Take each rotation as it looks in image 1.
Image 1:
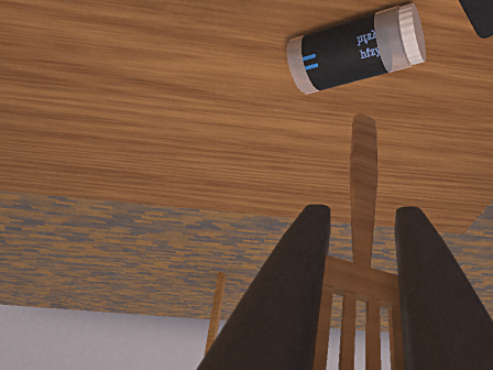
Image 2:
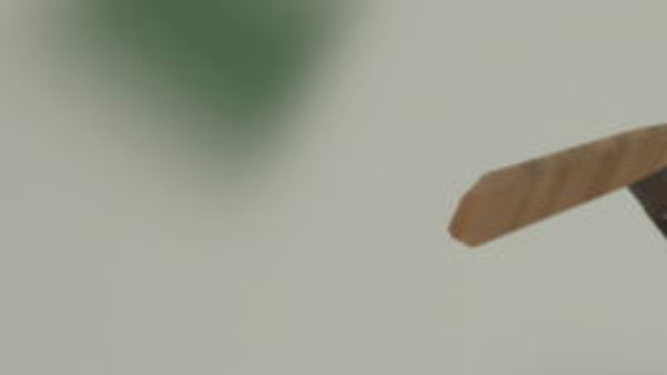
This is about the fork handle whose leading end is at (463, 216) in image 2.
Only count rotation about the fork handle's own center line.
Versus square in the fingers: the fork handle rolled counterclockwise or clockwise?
clockwise
